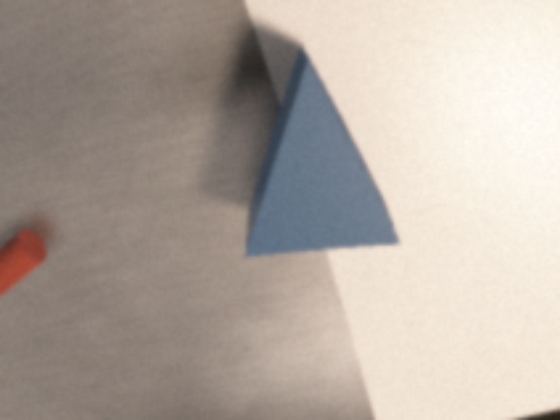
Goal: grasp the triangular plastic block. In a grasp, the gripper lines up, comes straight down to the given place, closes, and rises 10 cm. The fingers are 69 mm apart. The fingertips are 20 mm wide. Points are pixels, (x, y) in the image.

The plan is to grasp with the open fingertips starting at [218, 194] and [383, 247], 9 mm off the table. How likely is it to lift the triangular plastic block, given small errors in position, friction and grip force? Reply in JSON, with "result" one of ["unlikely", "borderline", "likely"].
{"result": "borderline"}
